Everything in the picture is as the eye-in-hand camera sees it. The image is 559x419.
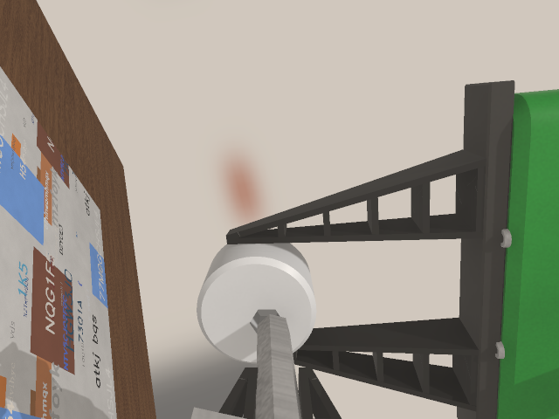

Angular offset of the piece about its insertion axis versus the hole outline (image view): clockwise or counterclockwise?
clockwise

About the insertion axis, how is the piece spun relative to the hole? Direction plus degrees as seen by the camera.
CW 16°

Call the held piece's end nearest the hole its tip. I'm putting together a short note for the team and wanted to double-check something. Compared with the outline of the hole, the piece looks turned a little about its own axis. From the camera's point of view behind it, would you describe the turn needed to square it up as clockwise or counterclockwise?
Counterclockwise

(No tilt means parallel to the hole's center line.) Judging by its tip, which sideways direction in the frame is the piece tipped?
Left

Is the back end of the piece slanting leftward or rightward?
It slants rightward.

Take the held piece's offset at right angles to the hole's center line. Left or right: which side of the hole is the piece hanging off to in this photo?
right

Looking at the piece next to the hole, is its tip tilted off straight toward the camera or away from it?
Its tip is tilted off away from the camera.

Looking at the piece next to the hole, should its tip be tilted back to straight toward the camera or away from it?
Its tip should be tilted back toward the camera.
